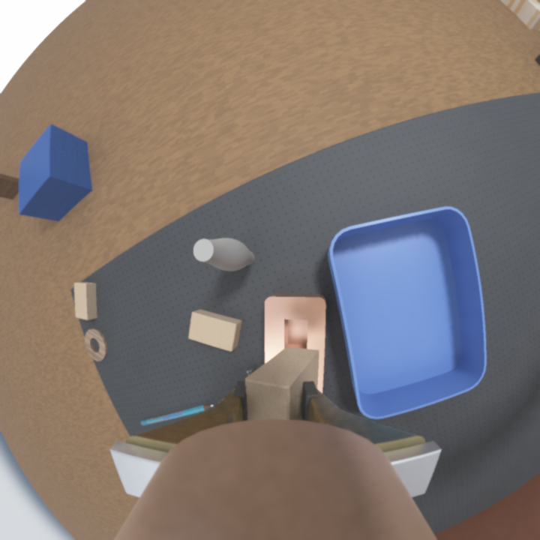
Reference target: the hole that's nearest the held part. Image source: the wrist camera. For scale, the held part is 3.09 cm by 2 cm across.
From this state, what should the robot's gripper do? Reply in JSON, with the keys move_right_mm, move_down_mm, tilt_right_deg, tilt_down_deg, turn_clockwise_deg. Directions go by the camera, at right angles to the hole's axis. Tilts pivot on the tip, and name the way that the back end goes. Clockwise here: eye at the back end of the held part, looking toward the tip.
{"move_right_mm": -12.2, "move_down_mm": 0.8, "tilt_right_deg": 13, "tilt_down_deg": 0, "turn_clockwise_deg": 0}
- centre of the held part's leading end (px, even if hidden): (302, 372)
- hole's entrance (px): (295, 336)
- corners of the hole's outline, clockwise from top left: (284, 319), (307, 319), (307, 353), (284, 352)
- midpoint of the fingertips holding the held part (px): (275, 400)
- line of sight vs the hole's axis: 15 degrees
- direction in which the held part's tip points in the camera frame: [0.38, -0.01, 0.93]
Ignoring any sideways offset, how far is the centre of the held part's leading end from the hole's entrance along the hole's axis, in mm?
Can't tell exactly from this far: roughly 68 to 94 mm. A closer look would help.
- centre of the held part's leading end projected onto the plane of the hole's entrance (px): (308, 336)
